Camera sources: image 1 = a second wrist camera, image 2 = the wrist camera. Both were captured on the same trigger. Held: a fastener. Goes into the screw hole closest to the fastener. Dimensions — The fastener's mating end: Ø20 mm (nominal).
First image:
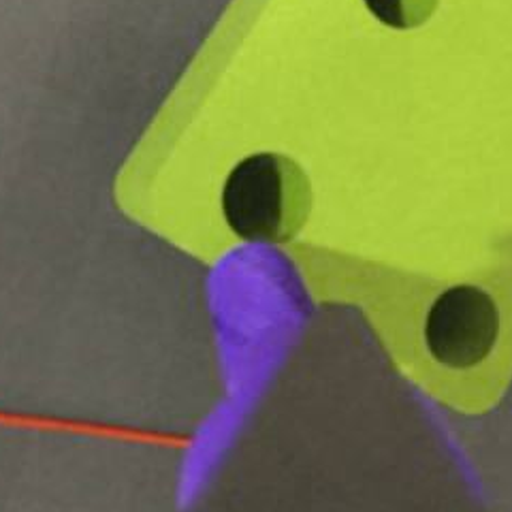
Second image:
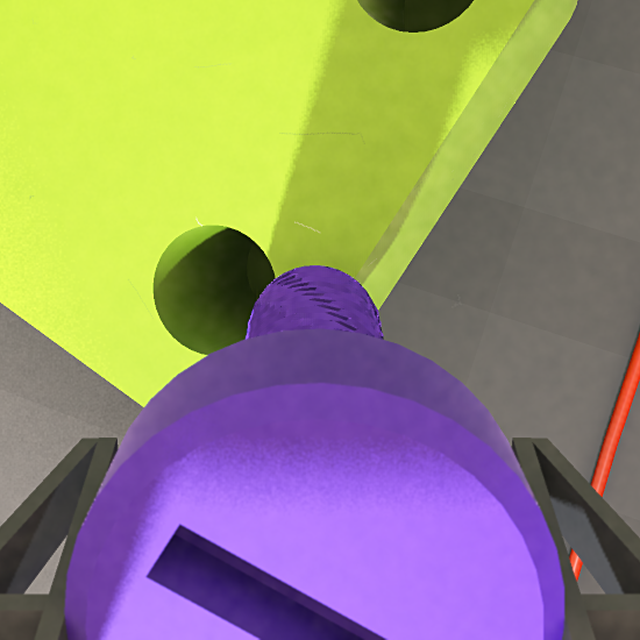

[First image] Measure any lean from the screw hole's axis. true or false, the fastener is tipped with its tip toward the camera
false
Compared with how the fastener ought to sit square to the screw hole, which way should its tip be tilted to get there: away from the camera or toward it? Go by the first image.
Toward it
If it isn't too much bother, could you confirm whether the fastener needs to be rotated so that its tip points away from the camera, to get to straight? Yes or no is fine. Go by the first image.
No
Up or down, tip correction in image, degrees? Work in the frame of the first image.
Down 17°
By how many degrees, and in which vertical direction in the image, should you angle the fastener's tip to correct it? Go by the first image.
17° down
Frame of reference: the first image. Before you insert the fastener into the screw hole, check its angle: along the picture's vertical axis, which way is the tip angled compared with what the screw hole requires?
Up
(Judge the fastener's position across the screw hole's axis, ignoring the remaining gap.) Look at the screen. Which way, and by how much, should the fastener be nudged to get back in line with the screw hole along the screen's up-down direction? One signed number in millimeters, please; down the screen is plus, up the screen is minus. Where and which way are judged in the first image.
-18.3 mm
